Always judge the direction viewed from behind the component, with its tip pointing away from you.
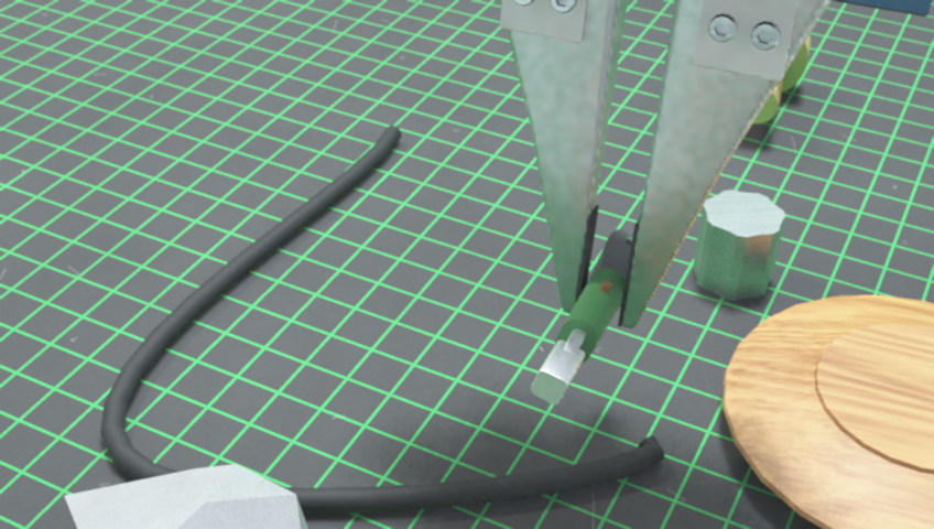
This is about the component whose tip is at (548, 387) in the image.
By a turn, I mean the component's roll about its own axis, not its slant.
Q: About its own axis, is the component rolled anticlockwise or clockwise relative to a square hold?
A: Anticlockwise
